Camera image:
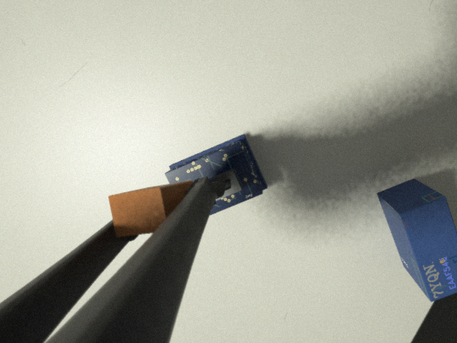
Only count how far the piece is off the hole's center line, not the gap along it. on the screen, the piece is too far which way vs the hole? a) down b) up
b
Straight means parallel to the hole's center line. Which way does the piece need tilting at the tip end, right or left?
Left
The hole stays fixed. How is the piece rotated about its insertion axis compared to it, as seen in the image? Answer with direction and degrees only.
clockwise 11 degrees
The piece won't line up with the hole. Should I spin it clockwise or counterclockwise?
Spin it 11° counterclockwise.
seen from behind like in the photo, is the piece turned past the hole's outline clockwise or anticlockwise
clockwise
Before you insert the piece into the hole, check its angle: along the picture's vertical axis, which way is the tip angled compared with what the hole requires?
Down
